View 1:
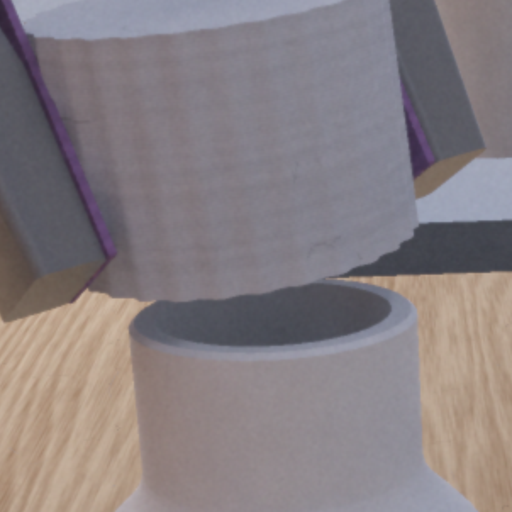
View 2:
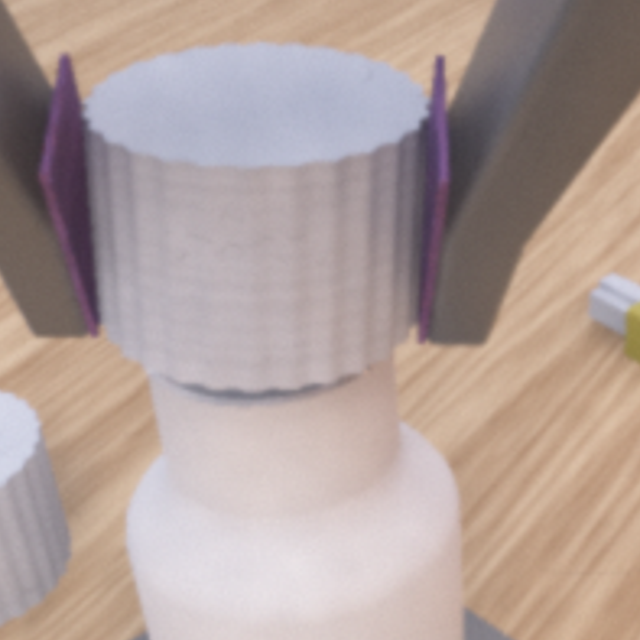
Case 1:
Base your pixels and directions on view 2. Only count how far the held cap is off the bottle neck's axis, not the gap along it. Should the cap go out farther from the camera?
Yes

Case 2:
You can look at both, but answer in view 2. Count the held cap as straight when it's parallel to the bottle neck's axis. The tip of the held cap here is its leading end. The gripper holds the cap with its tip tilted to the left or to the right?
The tip is tilted to the left.
